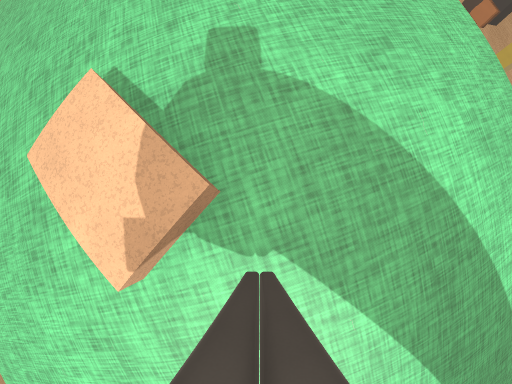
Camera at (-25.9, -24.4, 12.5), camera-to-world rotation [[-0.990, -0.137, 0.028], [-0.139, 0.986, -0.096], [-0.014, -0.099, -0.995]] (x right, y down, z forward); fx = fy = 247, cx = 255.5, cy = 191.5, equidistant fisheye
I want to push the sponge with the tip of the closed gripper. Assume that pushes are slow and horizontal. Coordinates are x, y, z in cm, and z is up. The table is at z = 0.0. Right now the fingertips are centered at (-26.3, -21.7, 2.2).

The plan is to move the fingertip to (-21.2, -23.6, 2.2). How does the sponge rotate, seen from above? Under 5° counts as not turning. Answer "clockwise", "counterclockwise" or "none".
none

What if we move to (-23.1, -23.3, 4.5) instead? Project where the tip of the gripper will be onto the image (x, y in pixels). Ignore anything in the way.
(173, 235)

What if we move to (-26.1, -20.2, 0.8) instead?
(251, 300)
